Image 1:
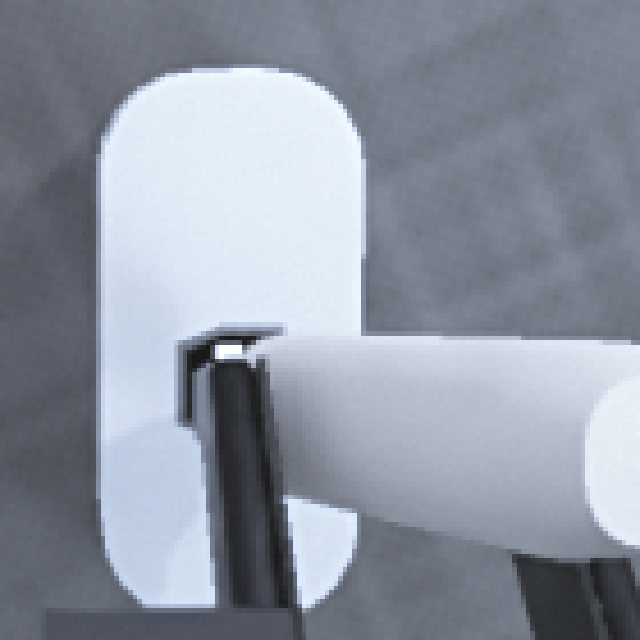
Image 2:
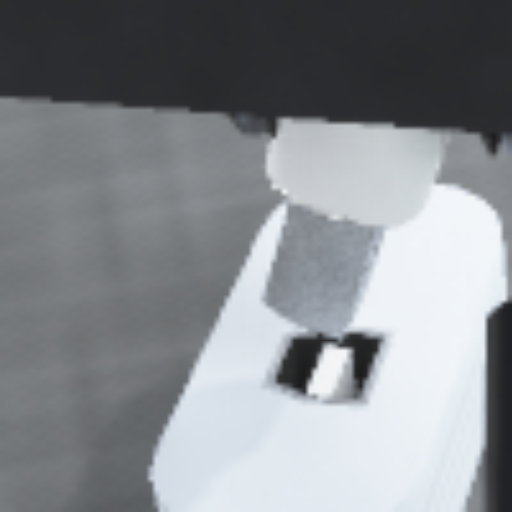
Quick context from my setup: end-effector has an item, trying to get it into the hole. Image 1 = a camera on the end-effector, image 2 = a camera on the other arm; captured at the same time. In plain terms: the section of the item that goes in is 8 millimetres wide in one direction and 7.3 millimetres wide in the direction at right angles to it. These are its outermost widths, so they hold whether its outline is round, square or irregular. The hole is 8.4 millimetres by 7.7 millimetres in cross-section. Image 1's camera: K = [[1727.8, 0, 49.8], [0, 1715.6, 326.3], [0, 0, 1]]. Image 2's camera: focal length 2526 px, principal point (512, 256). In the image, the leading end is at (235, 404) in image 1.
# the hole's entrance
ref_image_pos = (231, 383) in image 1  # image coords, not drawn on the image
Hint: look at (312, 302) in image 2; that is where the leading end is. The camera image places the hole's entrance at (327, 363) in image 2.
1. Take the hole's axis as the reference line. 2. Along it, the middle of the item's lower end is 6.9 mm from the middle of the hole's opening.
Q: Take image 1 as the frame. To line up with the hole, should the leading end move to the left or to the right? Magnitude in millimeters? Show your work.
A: Leading end at (235, 404), hole at (231, 383)
Gap along the axis ≈ 6.9 mm
Pushed straight in, it lands at (226, 390)
Its miss has a component of 4.1 px to the left
Scale that way ≈ 11.83 px/mm
Offset = 4.1 / 11.83 = 0.3 mm
Answer: 0.3 mm right

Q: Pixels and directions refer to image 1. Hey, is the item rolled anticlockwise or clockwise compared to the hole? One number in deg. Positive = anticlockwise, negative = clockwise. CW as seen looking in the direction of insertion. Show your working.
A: Across its leading end, its midline runs from (234, 355) to (236, 454)
Matched to the hole, that would run from (234, 355) to (236, 454)
So it's rolled about 0°
Answer: 0

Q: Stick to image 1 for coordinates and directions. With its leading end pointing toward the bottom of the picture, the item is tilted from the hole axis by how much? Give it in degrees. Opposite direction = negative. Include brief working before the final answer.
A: Leading end at (235, 404)
50 mm back along its center line: (620, 454)
If it were straight, that would be at (338, 576)
The difference has a component of 109.4 px toward the top of the picture
At about 18.48 px/mm, that's 109.4 / 18.48 = 5.9 mm
Its tail end leans asin(5.9 / 50) = 7° that way, so its leading end points toward the bottom of the picture
Answer: +7

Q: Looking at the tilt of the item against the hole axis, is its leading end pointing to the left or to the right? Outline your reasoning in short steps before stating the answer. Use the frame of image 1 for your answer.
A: Leading end at (235, 404)
50 mm back along its center line: (620, 454)
If it were straight, that would be at (338, 576)
The difference has a component of 291.3 px to the right
At about 19.05 px/mm, that's 291.3 / 19.05 = 15.3 mm
Its tail end leans asin(15.3 / 50) = 18° that way, so its leading end points to the left
Answer: Left
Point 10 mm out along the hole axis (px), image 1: (244, 404)
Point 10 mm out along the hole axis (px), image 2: (314, 268)
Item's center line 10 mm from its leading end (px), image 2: (341, 202)
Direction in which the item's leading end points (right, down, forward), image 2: [-0.27, 0.80, 0.54]
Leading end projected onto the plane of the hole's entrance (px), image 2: (321, 367)
